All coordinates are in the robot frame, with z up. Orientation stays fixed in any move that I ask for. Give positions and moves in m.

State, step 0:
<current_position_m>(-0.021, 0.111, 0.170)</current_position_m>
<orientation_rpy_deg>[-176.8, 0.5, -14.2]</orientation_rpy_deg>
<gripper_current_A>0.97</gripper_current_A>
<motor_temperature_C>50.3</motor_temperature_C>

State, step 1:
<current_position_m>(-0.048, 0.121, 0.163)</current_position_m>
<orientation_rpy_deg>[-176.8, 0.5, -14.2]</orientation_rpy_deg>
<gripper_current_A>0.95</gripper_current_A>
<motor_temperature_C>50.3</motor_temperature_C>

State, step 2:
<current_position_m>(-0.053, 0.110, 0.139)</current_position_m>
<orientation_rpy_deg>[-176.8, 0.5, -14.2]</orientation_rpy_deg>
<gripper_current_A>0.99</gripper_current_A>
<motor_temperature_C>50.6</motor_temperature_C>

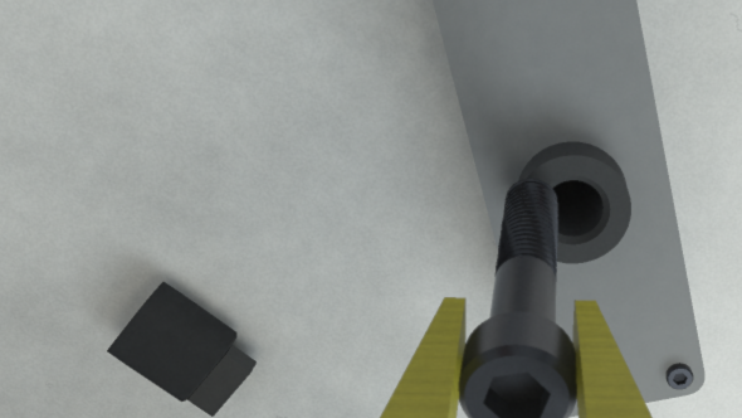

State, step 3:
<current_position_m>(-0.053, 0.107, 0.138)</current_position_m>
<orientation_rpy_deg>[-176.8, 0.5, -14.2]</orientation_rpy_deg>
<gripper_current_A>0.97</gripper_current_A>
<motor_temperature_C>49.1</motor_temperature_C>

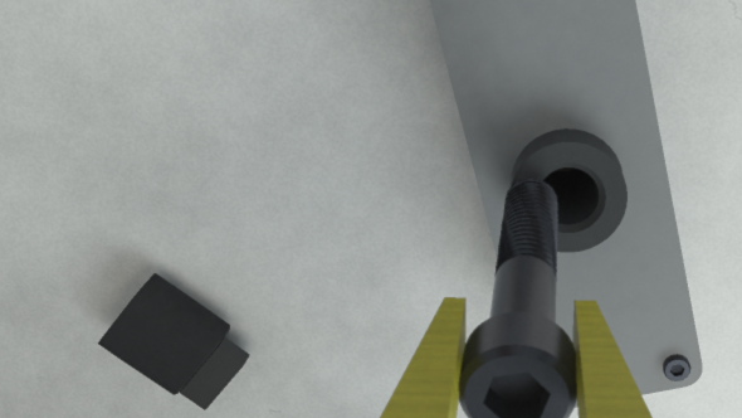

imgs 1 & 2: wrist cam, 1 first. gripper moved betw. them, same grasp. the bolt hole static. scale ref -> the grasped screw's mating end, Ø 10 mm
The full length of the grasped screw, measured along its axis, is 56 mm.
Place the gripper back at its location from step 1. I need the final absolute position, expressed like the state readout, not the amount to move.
(-0.048, 0.121, 0.163)
